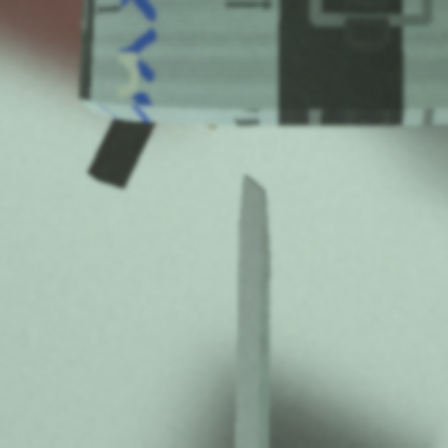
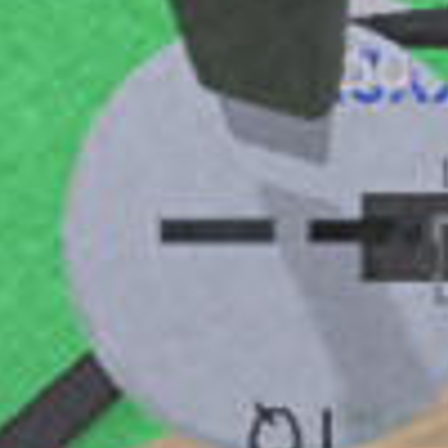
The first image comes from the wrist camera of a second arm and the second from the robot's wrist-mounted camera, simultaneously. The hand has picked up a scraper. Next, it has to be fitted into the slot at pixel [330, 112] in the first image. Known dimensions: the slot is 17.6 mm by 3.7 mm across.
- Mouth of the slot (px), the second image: (363, 231)

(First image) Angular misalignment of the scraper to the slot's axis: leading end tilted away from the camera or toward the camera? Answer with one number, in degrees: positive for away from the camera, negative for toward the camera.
-2

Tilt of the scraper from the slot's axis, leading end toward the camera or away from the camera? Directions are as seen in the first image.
Toward

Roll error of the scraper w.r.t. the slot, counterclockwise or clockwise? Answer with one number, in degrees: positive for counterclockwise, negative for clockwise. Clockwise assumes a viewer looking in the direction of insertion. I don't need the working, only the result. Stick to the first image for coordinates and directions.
-16

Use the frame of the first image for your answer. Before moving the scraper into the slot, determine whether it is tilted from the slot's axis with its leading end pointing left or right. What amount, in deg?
0°
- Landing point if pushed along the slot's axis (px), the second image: (280, 161)
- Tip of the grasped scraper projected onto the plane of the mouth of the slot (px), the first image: (255, 106)
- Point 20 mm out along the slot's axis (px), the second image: (371, 217)
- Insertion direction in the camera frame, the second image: [0.00, 0.32, 0.95]
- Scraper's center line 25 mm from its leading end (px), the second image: (276, 123)
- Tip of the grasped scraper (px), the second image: (280, 151)

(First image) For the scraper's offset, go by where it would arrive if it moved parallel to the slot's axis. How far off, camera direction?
13.3 mm too far from the camera.

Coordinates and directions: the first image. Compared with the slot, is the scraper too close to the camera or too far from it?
Too far
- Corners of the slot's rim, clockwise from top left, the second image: (306, 219), (419, 220), (419, 244), (306, 243)
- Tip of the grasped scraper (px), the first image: (254, 182)
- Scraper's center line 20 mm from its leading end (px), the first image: (252, 327)

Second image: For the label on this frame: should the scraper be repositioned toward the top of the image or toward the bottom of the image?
Bottom

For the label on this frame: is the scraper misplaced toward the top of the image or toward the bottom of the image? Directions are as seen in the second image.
Top
